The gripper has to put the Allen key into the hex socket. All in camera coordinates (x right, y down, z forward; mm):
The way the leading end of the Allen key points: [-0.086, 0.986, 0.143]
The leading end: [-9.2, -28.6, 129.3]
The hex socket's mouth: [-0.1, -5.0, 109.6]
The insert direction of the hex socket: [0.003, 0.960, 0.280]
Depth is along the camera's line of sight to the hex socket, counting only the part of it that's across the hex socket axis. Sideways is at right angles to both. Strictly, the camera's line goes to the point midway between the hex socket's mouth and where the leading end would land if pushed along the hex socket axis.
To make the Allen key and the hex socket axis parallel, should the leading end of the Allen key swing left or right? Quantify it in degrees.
5° right

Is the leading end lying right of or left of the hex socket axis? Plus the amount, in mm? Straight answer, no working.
8.0 mm left

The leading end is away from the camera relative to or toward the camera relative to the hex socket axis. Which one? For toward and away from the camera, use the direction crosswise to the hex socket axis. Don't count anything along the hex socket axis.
away

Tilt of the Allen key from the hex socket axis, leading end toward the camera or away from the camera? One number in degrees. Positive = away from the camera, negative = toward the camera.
-8
